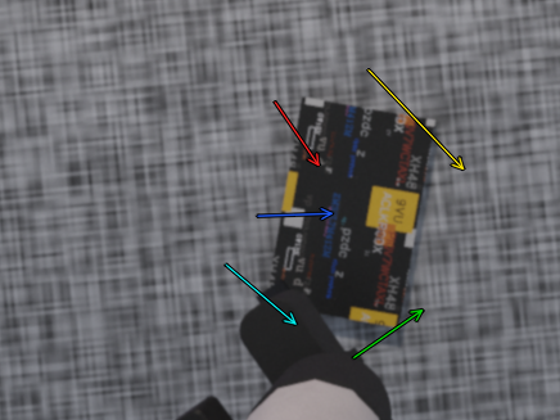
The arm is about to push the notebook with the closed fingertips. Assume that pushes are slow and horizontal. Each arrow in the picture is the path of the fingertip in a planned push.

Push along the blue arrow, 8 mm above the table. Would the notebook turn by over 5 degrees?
No.
